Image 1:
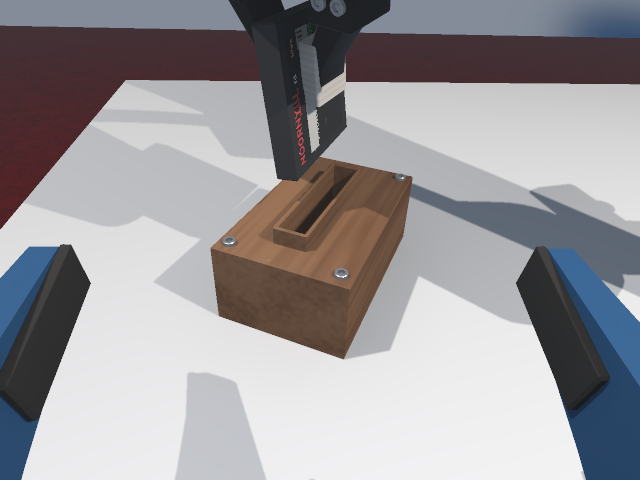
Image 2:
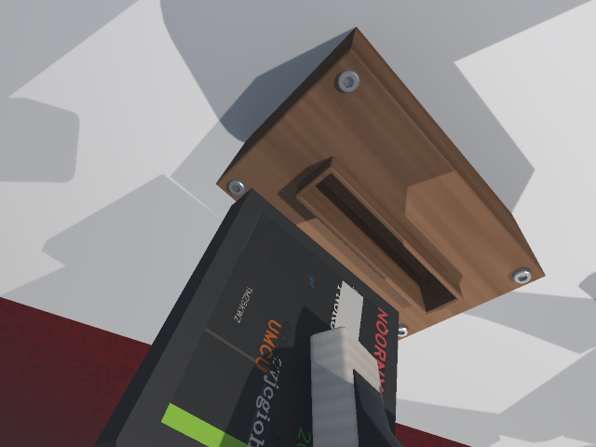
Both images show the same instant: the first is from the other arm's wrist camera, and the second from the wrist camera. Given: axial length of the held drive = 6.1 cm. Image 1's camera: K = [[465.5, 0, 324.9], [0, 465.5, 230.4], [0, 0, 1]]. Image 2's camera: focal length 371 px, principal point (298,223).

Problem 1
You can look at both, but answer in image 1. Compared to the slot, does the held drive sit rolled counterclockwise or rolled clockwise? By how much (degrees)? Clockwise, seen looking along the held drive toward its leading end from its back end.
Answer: 0 degrees

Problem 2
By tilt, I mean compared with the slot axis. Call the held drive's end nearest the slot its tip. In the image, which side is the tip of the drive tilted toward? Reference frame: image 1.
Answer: Right

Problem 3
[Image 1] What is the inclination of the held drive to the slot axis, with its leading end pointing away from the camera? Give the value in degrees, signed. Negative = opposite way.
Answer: -1

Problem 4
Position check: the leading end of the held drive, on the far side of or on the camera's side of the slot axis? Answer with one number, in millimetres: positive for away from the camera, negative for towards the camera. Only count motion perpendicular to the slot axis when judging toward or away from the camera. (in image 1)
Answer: 19

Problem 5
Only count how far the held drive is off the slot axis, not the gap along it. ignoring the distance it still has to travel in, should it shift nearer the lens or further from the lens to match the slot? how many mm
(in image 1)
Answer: nearer the lens, 19 mm

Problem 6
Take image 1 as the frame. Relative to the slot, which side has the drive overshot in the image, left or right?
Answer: Left

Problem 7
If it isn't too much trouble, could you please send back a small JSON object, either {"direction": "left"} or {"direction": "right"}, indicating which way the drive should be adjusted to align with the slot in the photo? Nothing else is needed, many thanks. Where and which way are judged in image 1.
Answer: {"direction": "right"}

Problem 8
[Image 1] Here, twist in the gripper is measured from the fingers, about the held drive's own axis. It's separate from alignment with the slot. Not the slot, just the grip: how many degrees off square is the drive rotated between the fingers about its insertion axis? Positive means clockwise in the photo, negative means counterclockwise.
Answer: -17°

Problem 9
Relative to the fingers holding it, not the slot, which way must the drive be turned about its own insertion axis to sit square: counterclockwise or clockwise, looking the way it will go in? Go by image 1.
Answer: Clockwise

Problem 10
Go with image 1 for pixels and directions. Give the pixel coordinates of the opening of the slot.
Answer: (321,194)

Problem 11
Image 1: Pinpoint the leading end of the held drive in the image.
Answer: (315,151)

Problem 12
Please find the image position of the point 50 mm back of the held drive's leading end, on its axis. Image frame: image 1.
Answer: (302,37)

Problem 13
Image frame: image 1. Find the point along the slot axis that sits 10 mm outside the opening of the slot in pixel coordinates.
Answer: (322,174)

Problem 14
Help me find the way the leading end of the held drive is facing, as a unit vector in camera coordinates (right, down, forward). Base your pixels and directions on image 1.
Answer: [0.09, 0.83, 0.55]

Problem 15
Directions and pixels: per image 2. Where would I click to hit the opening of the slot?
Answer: (383,251)

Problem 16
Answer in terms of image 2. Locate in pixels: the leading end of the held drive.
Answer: (320,260)

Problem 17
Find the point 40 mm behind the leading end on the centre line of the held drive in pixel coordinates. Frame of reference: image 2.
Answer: (287,396)

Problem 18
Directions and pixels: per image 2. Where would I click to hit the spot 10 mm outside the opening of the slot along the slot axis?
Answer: (384,272)

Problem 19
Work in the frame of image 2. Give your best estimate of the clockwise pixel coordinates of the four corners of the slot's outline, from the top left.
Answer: (301,197), (330,174), (456,299), (426,313)

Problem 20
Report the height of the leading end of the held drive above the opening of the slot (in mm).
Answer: 12 mm

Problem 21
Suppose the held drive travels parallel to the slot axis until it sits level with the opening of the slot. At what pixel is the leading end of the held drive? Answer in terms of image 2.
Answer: (325,236)

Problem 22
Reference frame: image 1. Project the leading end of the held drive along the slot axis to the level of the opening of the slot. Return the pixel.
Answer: (314,174)

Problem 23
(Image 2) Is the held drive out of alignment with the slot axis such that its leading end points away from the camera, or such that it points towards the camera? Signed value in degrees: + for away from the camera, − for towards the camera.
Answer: -7

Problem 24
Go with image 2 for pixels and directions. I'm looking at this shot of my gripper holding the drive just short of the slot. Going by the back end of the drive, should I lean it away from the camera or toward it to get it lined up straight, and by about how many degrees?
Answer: Toward the camera, 7°

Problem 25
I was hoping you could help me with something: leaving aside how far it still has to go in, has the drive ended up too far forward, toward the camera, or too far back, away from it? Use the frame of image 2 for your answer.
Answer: forward

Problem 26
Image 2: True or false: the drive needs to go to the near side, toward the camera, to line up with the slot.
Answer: False
